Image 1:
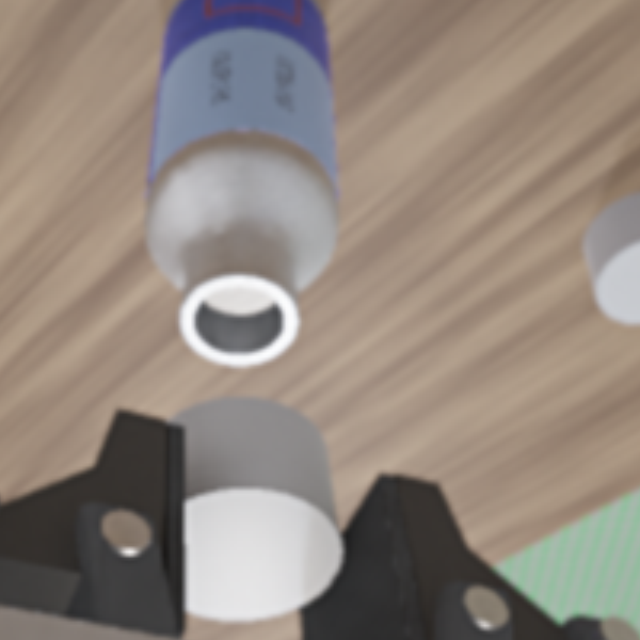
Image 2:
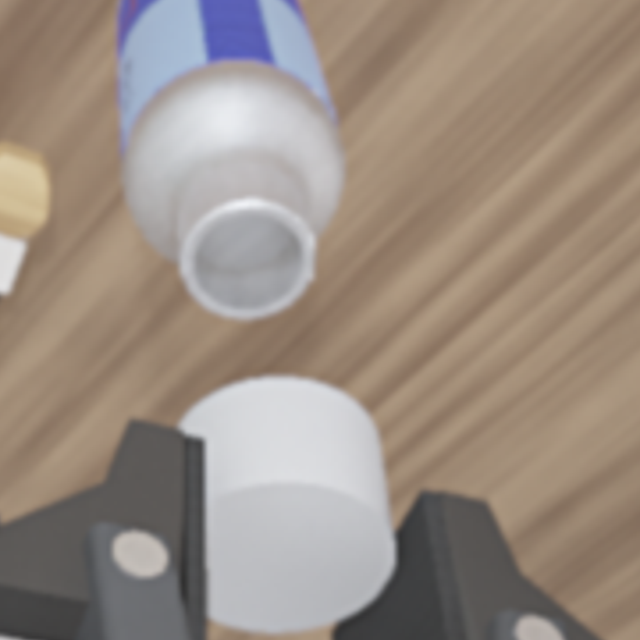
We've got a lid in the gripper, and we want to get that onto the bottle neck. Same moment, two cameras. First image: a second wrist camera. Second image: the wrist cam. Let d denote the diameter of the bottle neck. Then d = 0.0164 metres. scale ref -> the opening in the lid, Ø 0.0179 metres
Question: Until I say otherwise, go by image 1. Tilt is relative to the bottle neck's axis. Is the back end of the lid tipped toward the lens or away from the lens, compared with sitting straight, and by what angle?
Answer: Toward the lens, 4°

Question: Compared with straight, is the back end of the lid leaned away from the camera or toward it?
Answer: Toward the camera

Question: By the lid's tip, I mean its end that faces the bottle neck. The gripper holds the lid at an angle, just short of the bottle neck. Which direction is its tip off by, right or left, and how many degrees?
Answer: Left, 3 degrees

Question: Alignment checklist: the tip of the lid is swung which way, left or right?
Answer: left

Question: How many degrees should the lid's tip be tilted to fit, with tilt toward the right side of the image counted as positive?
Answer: 3°

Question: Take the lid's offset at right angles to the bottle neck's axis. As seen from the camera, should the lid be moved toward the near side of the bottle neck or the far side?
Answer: far
